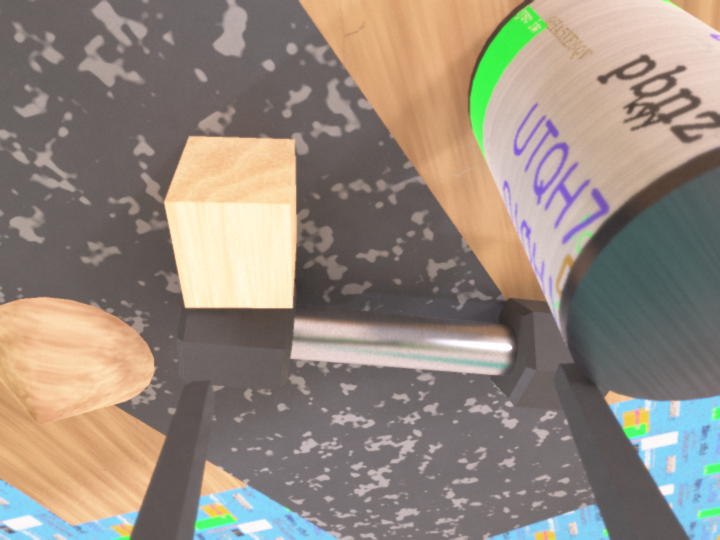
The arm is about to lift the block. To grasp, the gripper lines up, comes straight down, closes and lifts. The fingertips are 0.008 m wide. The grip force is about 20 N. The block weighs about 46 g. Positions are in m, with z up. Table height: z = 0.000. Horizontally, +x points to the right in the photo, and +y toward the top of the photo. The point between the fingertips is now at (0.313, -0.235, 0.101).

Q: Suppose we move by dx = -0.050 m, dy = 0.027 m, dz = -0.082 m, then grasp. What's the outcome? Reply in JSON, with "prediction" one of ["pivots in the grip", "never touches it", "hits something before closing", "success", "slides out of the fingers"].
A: {"prediction": "never touches it"}

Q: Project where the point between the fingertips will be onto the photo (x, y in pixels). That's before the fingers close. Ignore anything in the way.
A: (220, 140)

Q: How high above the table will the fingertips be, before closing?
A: 0.019 m

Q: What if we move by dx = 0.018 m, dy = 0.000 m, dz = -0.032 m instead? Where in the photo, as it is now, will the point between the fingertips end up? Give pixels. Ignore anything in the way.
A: (436, 294)

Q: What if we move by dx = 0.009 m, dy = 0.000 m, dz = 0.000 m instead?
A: (420, 378)

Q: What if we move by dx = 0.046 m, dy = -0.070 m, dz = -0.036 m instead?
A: (488, 413)

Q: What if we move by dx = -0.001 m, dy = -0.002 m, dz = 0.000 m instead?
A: (381, 384)
